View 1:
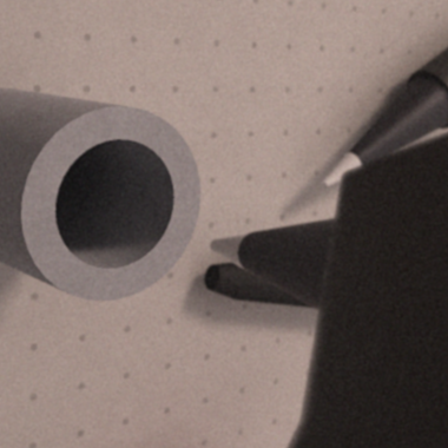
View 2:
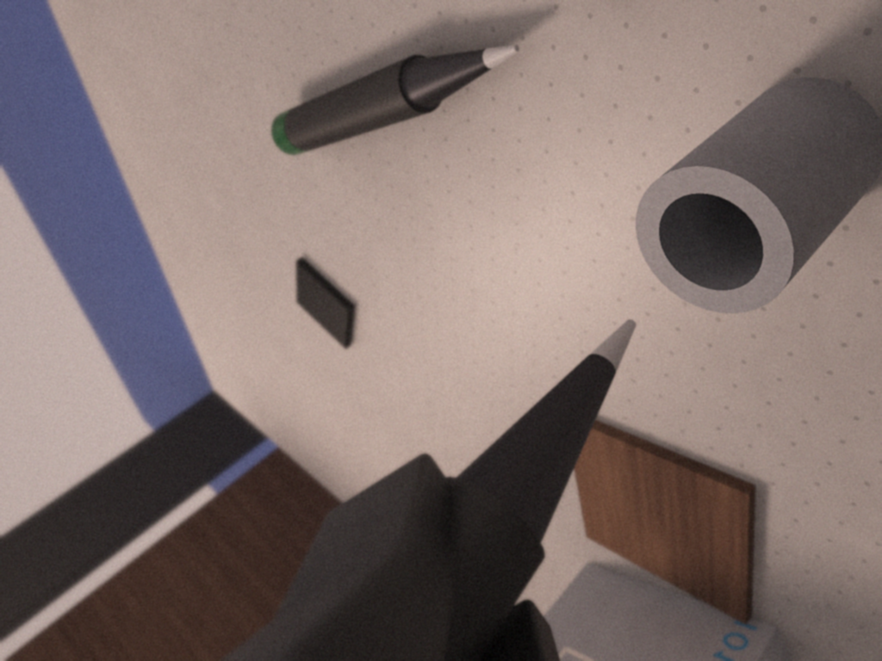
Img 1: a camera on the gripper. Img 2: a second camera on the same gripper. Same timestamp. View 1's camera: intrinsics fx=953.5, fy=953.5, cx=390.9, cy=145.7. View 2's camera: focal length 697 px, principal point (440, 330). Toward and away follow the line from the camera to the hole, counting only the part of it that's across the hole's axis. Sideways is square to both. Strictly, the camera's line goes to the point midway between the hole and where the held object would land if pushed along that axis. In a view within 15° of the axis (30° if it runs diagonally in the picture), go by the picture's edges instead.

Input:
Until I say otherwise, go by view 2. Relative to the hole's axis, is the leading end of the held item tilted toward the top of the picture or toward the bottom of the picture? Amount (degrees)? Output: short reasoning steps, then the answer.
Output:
Leading end at (631, 323)
30 mm back along its center line: (524, 473)
If it were straight, that would be at (504, 447)
The difference has a component of 32.4 px toward the bottom of the picture
At about 7.88 px/mm, that's 32.4 / 7.88 = 4.1 mm
Its rear end leans asin(4.1 / 30) = 8° that way, so its leading end points toward the top of the picture
Answer: up, 8°
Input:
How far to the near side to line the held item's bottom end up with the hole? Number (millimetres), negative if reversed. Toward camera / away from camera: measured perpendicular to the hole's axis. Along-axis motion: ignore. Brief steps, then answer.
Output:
View 2: leading end at (631, 323), hole at (708, 243)
View 1: leading end at (215, 245), hole at (117, 204)
Let g be the gap along the axis, d the offset away from view 2's camera, and s the offset downward in view 2
s ≈ 0.5 mm
In view 2 it looks 15.7 mm out along the axis: 0.64 g + 0.77 d = 15.7
In view 1 it looks 1.4 mm across the axis (down is positive): -1.0 d - 0.08 s = 1.4
Solving: g = 26.3 mm, d = -1.4 mm
Answer: -1.4
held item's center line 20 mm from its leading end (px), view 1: (307, 260)
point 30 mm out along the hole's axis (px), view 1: (242, 241)
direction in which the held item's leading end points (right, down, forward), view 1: [-0.63, 0.00, 0.78]
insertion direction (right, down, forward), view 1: [-0.70, -0.11, 0.70]
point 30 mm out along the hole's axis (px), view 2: (610, 338)
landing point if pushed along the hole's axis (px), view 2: (715, 240)
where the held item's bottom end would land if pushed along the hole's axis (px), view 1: (110, 212)
